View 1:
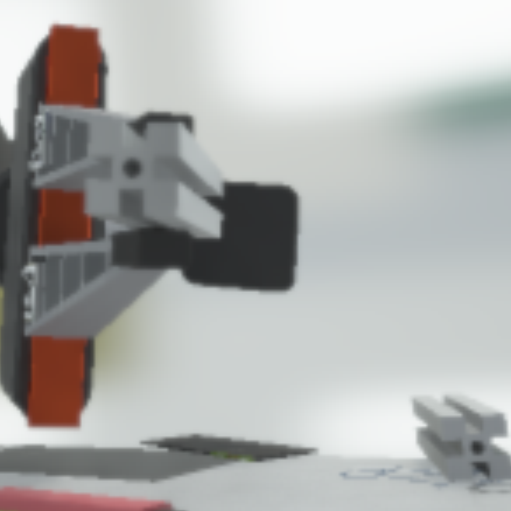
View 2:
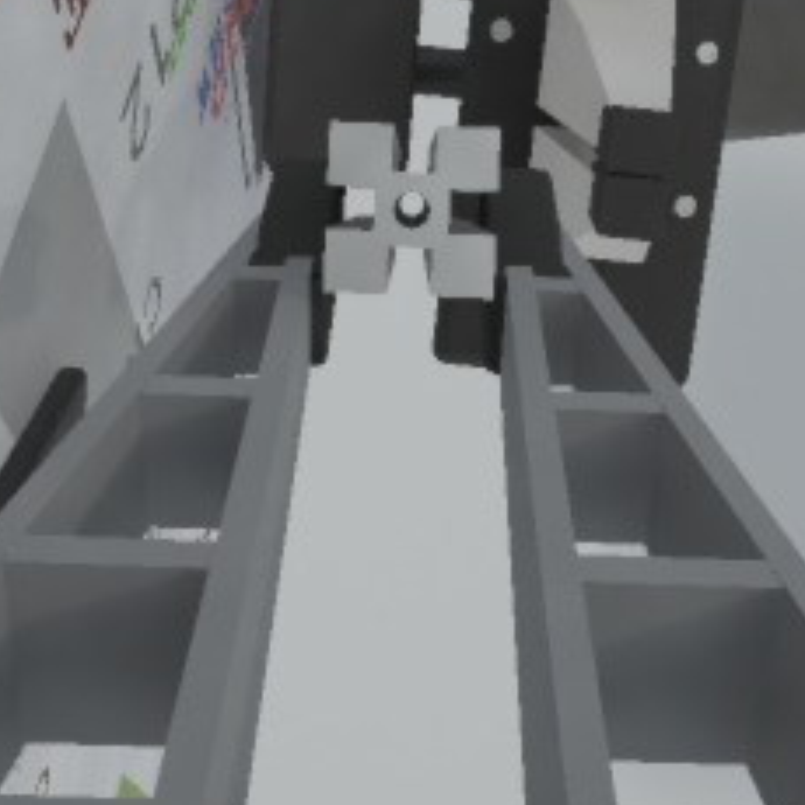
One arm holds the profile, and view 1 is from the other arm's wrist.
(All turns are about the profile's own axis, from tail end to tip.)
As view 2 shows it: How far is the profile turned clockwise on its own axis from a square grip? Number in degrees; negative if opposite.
0
